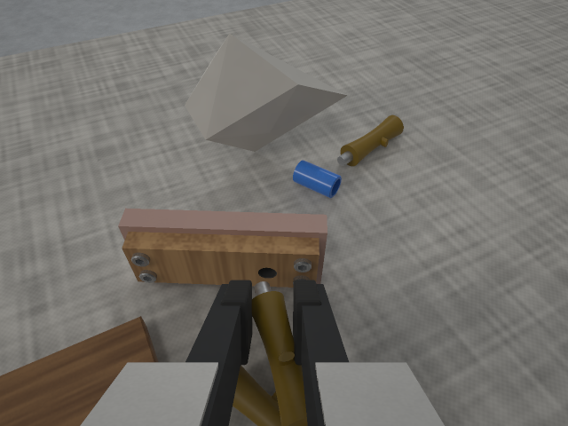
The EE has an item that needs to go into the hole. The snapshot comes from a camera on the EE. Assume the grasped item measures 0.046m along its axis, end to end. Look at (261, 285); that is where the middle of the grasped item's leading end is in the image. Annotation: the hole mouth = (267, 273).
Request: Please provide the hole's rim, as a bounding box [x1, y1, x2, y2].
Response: [258, 268, 276, 278]

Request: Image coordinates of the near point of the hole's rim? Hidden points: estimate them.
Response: (267, 268)

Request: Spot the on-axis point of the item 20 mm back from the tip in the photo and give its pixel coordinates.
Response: (277, 338)

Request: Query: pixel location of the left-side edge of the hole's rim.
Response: (258, 272)

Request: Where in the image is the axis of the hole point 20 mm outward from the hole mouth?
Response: (263, 323)

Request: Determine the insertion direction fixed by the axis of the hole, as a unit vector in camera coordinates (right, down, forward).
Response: [0.04, -0.75, 0.66]

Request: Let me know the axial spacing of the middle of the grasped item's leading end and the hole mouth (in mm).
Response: 8.2

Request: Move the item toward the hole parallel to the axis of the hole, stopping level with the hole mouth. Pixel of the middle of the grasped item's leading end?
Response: (263, 266)

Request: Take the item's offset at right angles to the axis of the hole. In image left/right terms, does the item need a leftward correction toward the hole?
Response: No

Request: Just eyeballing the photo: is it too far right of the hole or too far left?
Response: It's too far left.

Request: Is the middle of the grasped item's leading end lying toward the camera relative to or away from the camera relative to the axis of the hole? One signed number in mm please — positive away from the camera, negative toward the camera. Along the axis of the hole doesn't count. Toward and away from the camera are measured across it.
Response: -4.2

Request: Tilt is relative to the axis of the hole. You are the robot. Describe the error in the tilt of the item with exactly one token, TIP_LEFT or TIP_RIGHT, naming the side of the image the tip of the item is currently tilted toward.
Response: TIP_LEFT

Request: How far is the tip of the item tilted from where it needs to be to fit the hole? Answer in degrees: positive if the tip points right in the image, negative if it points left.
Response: -19.0°
